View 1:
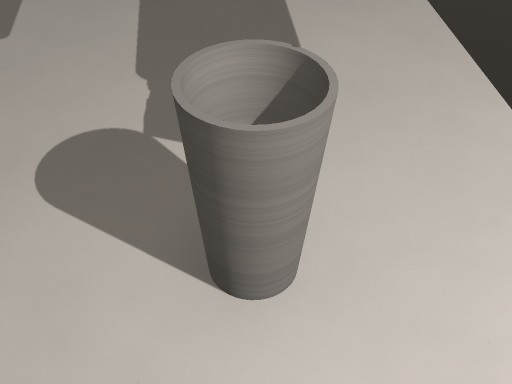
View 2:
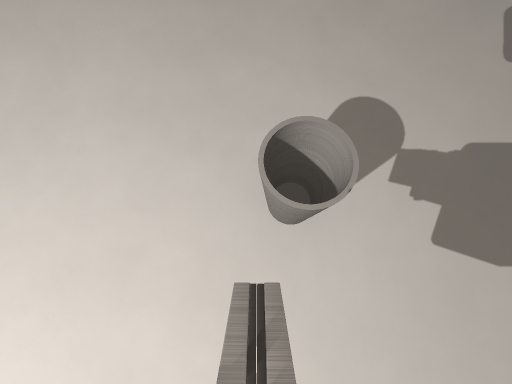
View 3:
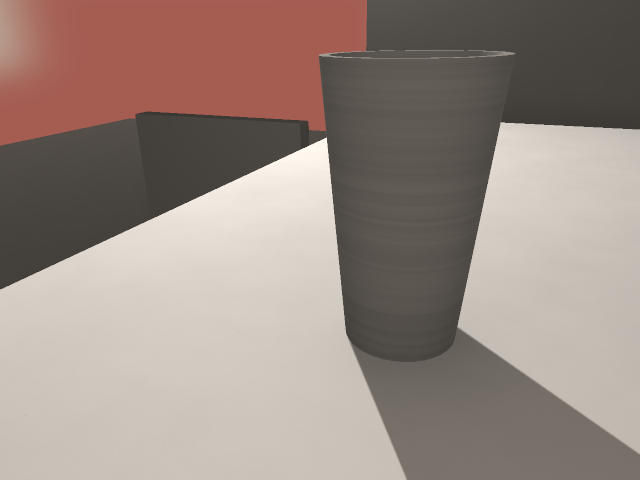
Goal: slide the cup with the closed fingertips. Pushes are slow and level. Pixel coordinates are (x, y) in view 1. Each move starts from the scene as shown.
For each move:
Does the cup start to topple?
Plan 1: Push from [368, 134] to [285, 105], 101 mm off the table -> Yes.
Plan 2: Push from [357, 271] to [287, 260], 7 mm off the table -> No.
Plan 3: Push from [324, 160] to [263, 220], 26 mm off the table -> No.
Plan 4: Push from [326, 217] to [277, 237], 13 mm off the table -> No.
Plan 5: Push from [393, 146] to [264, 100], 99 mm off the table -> Yes.
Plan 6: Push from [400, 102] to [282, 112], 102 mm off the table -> Yes.
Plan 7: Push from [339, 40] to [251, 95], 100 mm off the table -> Yes.
